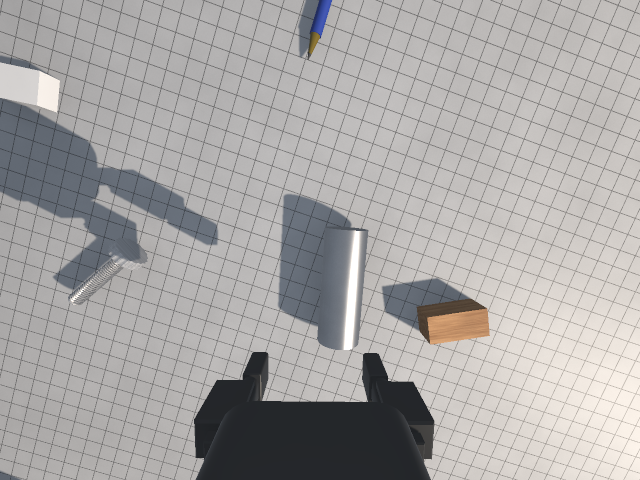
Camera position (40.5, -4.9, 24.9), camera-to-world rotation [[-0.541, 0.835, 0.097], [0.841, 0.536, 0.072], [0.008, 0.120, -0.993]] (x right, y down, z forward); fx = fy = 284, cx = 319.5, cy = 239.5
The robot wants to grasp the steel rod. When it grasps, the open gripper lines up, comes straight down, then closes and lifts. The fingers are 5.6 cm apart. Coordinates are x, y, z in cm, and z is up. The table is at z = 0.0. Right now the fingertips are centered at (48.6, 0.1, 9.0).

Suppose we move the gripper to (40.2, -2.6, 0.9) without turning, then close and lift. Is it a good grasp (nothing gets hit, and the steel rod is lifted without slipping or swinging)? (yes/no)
no

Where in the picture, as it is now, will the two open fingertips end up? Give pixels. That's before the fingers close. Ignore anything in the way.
(310, 217) and (376, 218)

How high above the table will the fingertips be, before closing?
0.9 cm
